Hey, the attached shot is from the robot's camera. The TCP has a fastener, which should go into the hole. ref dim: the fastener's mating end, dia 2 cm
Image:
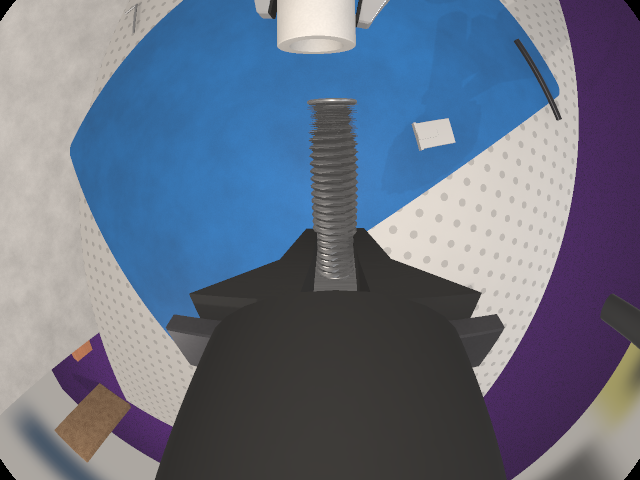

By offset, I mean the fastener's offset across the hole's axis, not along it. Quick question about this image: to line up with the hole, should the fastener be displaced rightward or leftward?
It should be displaced leftward.
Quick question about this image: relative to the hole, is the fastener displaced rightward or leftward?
It's displaced rightward.
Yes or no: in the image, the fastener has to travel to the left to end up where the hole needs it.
Yes
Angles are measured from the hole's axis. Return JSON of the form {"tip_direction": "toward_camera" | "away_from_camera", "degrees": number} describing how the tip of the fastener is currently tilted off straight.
{"tip_direction": "away_from_camera", "degrees": 2}
